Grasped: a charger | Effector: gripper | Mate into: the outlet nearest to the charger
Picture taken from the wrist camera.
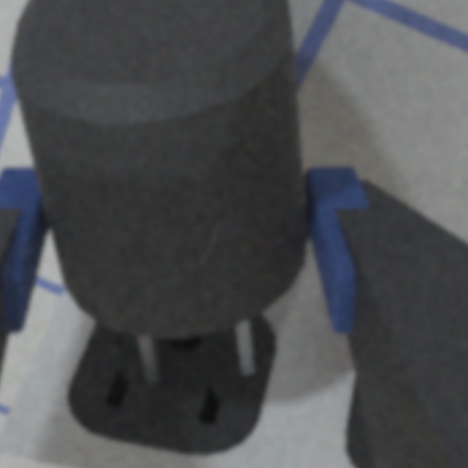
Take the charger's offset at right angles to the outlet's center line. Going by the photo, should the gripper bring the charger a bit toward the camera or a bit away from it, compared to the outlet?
A bit toward the camera, 4.2 mm.

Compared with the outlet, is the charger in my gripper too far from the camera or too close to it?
It's too far from the camera.

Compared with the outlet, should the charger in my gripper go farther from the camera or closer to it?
It should go closer to the camera.

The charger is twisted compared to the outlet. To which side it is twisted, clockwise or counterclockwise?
Counterclockwise

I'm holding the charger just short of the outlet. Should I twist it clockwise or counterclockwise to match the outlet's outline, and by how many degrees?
Clockwise, 13.7 degrees.

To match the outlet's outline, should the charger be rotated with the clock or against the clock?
with

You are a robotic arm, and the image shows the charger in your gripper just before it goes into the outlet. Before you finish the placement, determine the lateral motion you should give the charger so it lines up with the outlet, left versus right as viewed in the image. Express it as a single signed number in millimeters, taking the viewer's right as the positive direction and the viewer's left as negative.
-3.5 mm

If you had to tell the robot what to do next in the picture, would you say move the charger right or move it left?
I'd say move it left.

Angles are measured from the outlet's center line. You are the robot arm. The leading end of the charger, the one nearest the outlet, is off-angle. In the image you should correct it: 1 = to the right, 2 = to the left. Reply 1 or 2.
2

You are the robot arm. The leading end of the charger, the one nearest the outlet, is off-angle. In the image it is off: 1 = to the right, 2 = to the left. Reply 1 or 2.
1

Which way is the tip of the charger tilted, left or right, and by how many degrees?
Right, 6.8 degrees
